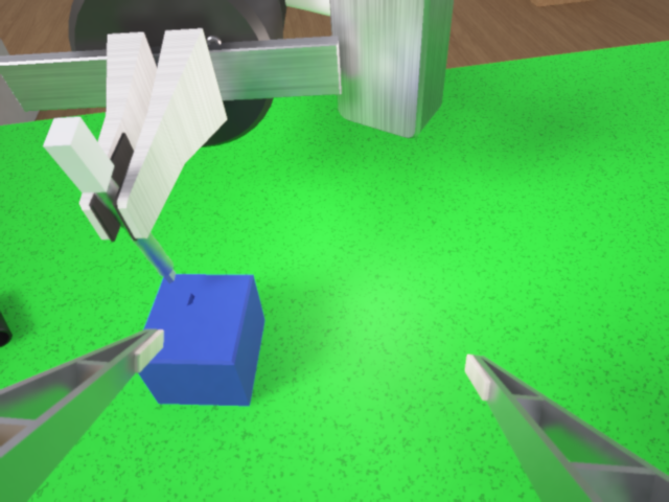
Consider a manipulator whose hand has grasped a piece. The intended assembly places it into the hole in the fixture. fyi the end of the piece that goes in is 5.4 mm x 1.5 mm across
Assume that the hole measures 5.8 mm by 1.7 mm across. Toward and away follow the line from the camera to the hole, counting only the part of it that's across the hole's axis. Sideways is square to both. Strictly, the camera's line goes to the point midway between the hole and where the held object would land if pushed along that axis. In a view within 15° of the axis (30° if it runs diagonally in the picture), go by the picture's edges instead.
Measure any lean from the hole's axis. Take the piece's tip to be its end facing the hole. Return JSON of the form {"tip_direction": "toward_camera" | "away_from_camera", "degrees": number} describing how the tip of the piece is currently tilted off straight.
{"tip_direction": "away_from_camera", "degrees": 10.2}
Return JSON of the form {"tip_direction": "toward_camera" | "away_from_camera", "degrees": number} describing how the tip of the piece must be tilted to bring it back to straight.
{"tip_direction": "toward_camera", "degrees": 10.2}
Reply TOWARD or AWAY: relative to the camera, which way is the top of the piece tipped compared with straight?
TOWARD
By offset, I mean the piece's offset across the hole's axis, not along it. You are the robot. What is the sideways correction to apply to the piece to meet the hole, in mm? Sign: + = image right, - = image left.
+2.7 mm
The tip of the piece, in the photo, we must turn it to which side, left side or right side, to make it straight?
left
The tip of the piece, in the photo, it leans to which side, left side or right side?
right
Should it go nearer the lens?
Yes
